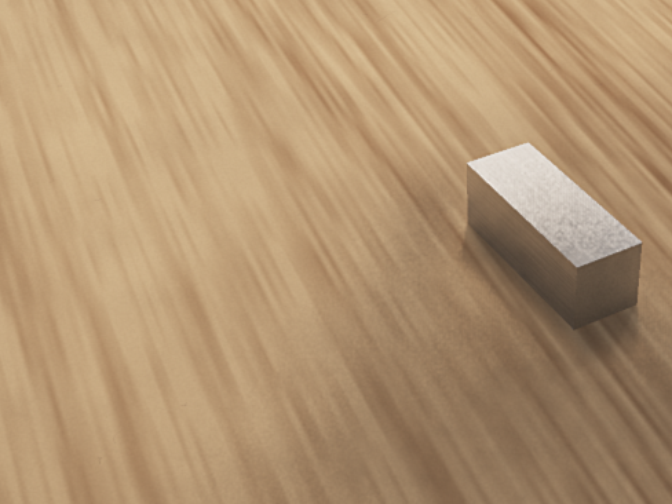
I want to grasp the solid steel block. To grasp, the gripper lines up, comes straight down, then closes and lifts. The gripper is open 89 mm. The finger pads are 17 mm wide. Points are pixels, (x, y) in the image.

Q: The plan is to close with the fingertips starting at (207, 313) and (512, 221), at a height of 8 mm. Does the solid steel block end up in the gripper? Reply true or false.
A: false
